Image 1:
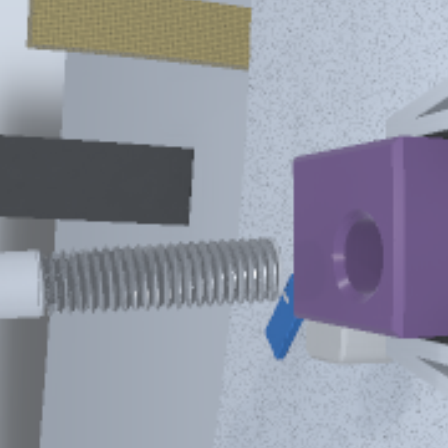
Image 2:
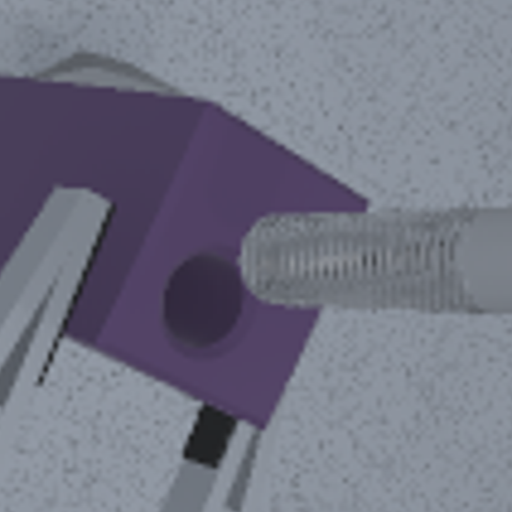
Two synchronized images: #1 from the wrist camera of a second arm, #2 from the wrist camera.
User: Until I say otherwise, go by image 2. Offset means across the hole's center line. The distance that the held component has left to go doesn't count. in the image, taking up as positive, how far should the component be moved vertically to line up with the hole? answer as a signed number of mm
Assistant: -7 mm

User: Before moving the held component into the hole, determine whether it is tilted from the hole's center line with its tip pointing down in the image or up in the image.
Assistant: Down
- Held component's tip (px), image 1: (273, 269)
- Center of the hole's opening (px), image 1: (356, 256)
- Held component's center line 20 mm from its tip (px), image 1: (145, 277)
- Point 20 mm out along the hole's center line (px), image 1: (238, 257)
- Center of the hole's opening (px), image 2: (209, 302)
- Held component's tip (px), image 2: (273, 259)
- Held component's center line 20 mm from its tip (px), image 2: (389, 260)
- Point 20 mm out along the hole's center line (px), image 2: (308, 337)
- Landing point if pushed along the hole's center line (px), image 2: (221, 244)
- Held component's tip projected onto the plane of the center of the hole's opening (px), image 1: (333, 268)

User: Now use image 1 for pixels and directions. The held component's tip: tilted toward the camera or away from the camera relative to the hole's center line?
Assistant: Toward
